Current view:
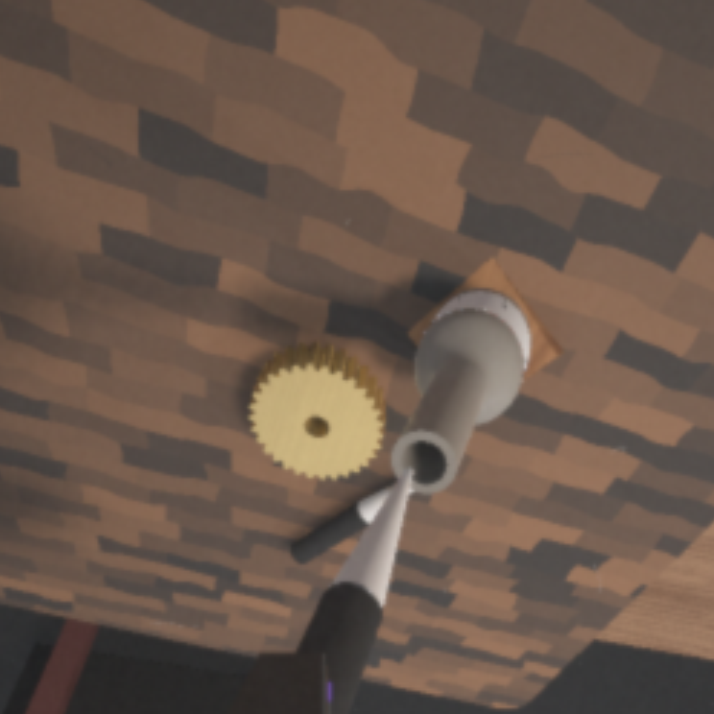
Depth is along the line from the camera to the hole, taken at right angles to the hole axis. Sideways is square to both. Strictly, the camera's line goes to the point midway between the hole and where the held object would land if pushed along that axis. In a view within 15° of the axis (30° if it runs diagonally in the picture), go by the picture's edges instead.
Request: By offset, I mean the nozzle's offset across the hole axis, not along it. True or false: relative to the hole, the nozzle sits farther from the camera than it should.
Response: False

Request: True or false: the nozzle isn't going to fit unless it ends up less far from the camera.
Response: False

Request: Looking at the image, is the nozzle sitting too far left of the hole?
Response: Yes

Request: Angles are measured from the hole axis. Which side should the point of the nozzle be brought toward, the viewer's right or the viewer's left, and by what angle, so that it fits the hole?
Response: The viewer's right, 2.2°

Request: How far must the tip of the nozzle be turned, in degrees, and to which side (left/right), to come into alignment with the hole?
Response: 2.2 degrees, right
